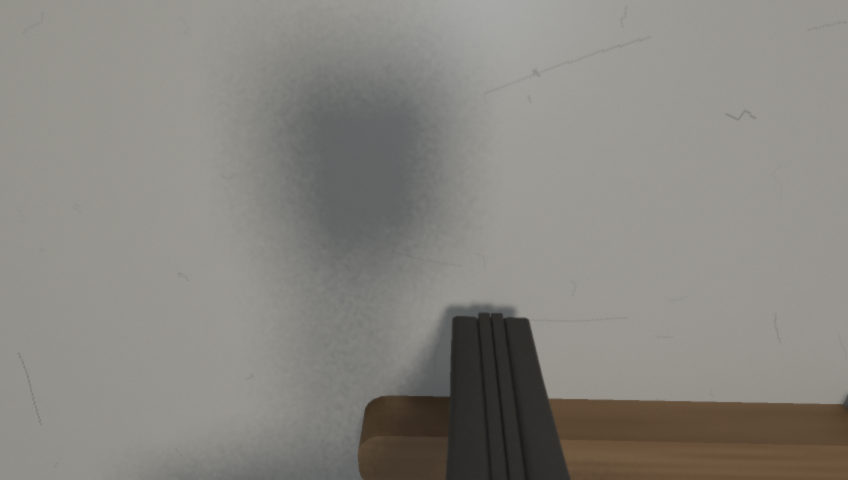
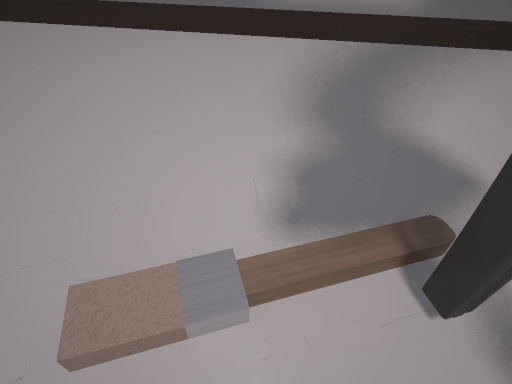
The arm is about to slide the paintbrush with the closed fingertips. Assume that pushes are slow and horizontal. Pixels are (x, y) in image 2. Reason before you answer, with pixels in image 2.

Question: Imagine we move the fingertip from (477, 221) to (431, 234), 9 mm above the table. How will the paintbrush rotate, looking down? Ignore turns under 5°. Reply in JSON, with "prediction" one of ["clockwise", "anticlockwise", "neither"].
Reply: Center of mass: (259, 279)
Looking along the push, its line passes 4 mm left of the center of mass.
That leaves almost no lever to turn it.
Answer: {"prediction": "neither"}
